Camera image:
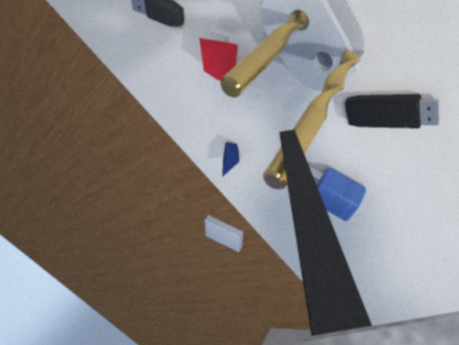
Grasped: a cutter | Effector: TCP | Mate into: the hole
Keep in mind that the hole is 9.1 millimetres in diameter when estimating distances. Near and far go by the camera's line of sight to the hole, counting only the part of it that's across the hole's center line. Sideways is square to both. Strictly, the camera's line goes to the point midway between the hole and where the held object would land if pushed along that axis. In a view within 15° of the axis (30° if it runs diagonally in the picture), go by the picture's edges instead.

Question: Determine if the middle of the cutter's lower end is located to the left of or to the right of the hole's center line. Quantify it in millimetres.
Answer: Right, 9.4 mm

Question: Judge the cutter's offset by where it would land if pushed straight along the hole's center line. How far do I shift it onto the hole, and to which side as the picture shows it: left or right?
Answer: 9.4 mm to the left

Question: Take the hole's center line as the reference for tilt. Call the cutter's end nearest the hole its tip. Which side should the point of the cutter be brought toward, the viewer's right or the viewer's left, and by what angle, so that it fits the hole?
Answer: The viewer's right, 2°

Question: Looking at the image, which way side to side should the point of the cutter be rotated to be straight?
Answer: Right

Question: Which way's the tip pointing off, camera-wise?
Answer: Toward the camera.

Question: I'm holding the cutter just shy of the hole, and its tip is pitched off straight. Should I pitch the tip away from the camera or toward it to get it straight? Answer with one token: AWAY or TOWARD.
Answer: AWAY

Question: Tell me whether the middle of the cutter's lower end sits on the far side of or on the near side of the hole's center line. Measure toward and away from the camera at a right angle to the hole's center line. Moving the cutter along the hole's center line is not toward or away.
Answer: Near side

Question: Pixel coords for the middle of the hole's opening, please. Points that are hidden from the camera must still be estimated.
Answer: (322, 61)

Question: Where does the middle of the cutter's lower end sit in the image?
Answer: (352, 56)

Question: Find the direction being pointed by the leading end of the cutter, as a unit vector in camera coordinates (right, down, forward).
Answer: [0.42, -0.69, 0.59]

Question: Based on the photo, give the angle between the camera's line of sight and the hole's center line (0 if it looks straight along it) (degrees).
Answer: 34°

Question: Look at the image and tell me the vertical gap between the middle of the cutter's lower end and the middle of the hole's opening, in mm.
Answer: 2.0 mm

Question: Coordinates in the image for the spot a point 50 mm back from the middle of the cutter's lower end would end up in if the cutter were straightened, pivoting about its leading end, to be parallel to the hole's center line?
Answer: (309, 117)

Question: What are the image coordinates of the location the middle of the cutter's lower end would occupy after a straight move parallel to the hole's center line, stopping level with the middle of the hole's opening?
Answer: (354, 54)

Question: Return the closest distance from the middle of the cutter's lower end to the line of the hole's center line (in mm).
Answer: 16.1 mm
